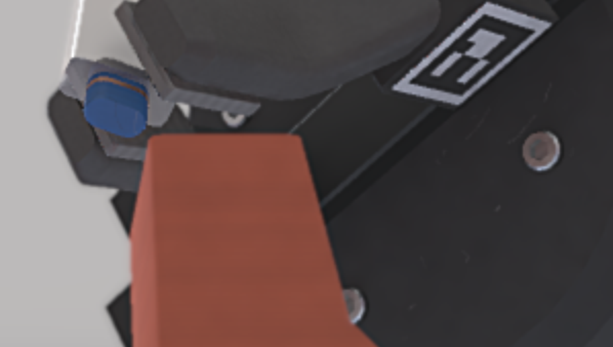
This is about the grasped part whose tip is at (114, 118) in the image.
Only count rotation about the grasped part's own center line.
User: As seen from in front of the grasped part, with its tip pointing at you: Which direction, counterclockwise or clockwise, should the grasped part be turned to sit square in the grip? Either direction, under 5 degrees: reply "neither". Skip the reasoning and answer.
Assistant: clockwise
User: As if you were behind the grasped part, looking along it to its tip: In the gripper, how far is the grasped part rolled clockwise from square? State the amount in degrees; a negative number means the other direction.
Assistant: +16.0
